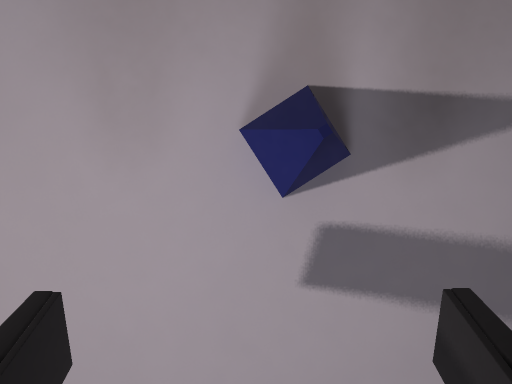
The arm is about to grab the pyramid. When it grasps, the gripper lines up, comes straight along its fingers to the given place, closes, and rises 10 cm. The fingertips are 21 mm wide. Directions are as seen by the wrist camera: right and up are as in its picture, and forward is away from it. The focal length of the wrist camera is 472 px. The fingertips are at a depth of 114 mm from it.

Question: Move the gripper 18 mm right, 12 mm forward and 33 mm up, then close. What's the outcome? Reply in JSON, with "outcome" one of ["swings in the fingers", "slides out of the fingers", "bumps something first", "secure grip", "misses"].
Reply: {"outcome": "slides out of the fingers"}
